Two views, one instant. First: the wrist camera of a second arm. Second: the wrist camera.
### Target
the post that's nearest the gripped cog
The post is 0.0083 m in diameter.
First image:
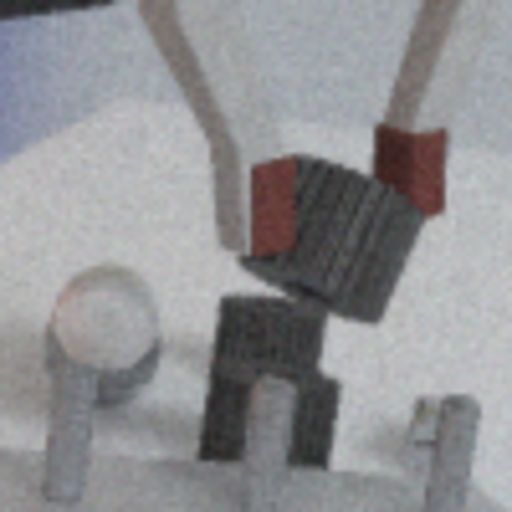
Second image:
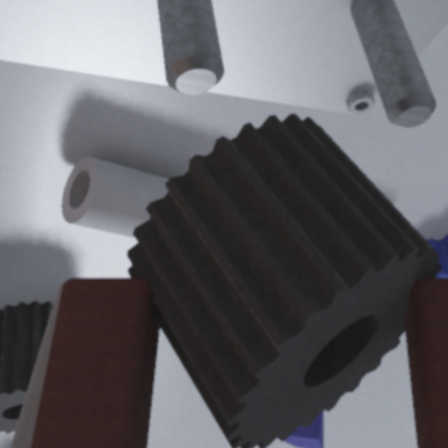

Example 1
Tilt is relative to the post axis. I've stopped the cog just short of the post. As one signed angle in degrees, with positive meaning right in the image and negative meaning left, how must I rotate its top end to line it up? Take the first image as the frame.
-15°
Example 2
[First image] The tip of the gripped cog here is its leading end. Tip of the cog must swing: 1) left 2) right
2
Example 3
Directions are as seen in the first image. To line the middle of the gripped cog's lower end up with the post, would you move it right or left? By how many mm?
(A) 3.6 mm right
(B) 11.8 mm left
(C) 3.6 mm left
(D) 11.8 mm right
C
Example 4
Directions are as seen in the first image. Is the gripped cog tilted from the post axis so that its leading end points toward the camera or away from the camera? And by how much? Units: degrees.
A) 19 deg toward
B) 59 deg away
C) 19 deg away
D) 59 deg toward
A
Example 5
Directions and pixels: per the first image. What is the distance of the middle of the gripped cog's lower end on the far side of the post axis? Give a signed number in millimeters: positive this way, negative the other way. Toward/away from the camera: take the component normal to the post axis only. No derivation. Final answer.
-0.4
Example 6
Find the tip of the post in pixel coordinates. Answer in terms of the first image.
[275, 381]
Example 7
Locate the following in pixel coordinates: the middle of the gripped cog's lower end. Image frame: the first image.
[308, 292]
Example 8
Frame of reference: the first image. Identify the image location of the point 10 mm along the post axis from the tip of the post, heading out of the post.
[283, 329]
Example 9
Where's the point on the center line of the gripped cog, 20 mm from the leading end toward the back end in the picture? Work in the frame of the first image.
[350, 197]
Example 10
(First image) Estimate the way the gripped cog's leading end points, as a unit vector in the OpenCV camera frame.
[-0.40, 0.92, -0.07]
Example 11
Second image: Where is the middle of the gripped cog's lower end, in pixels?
[233, 205]
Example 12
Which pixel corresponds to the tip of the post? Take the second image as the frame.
[196, 82]
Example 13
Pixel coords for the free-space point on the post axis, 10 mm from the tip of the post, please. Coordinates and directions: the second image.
[205, 142]
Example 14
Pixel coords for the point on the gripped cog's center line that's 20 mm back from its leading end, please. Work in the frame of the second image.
[331, 337]
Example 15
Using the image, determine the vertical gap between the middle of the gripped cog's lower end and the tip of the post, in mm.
17.9 mm
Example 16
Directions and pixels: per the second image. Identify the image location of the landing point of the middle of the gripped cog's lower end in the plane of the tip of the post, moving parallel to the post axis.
[214, 91]
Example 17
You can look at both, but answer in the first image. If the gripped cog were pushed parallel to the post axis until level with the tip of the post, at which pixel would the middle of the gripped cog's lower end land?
[294, 384]
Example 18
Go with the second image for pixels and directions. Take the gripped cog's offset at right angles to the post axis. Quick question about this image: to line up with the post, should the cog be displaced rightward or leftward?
It should be displaced leftward.
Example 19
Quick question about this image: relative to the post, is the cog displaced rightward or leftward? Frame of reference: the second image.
It's displaced rightward.
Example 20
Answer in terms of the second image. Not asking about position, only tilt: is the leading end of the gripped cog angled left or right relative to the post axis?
left
